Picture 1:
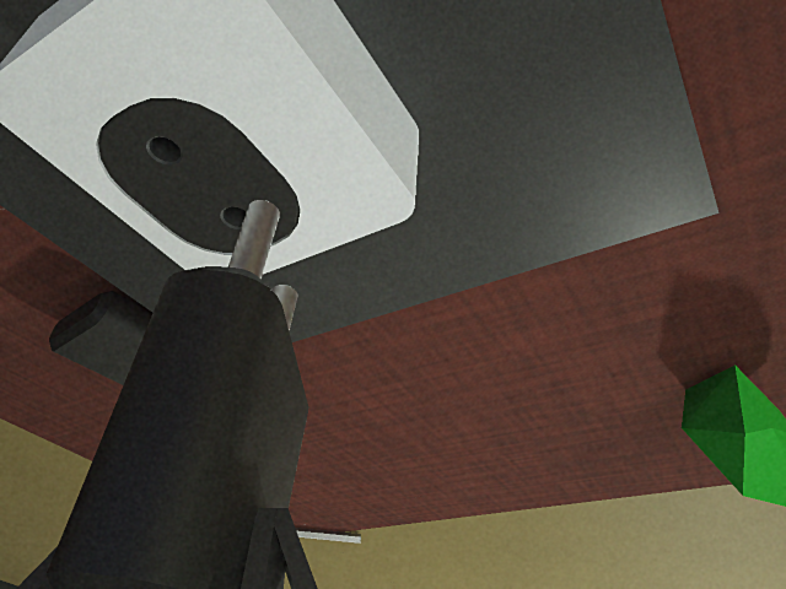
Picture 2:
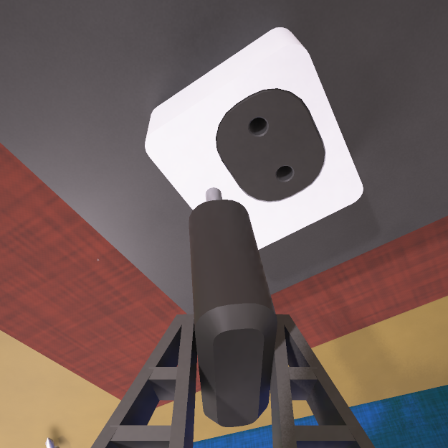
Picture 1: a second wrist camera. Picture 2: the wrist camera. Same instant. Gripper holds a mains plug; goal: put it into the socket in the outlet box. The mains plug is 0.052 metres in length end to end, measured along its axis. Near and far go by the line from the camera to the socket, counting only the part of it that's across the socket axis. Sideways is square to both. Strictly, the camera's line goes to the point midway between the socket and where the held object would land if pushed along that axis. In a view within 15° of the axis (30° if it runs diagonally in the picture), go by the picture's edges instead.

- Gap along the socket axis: 24.1 mm

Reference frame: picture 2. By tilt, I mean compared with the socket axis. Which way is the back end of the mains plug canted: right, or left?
It's canted right.

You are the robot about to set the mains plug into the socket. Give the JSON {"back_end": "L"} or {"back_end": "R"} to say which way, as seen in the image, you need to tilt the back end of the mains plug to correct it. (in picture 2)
{"back_end": "L"}
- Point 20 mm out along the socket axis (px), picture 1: (172, 267)
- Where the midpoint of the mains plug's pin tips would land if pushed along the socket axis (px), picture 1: (300, 150)
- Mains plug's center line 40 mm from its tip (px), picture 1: (198, 522)
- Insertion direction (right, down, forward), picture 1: [0.07, -0.78, 0.62]
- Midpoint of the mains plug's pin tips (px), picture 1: (275, 253)
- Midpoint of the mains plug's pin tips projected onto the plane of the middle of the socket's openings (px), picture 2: (211, 179)

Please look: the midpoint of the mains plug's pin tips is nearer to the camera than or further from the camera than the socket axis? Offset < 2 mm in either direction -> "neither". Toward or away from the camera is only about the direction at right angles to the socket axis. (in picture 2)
Further

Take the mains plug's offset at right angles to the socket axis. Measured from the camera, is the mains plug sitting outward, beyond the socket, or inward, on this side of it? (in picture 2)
Outward
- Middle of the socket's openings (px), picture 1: (202, 186)
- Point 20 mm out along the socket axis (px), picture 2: (283, 183)

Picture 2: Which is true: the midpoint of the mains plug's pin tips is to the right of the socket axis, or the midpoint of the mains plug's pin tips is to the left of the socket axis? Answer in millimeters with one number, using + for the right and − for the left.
-21.3

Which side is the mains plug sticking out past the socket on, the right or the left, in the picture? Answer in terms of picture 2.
left
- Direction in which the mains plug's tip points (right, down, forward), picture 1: [0.11, -0.80, 0.59]
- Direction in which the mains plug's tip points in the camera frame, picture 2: [-0.12, -0.64, 0.76]
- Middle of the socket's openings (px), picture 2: (272, 151)

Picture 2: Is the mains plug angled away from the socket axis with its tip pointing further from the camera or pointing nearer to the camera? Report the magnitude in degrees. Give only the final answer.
Further, 1°

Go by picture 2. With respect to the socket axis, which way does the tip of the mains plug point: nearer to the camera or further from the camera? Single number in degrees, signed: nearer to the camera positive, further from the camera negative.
-1
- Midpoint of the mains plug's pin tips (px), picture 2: (214, 222)

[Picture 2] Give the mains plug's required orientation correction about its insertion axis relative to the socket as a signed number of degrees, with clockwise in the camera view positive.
-30°

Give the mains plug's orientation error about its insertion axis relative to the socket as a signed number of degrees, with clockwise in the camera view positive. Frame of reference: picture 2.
30°

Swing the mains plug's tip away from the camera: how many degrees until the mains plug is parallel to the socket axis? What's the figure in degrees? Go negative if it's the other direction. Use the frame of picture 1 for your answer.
2

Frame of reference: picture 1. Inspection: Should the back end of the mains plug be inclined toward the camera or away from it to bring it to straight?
The back end should be inclined 2° toward the camera.
